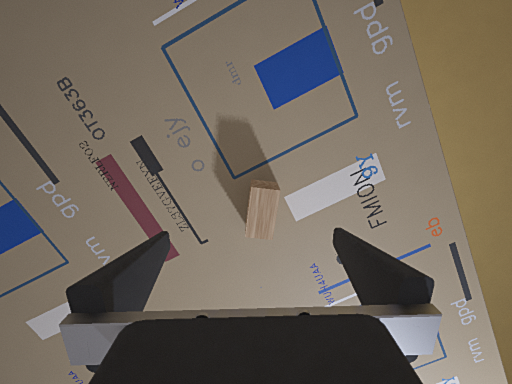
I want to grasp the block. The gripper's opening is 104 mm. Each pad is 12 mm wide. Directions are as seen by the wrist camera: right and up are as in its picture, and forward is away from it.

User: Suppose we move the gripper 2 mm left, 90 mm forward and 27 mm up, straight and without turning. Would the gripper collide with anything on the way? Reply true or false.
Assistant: true

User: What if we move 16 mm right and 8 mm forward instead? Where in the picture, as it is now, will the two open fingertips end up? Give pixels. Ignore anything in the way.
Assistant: [198, 237] and [353, 234]

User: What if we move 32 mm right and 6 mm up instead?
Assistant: [220, 230] and [382, 227]

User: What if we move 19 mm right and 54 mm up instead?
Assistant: [199, 154] and [362, 152]

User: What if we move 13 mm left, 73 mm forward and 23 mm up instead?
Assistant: [182, 200] and [294, 197]
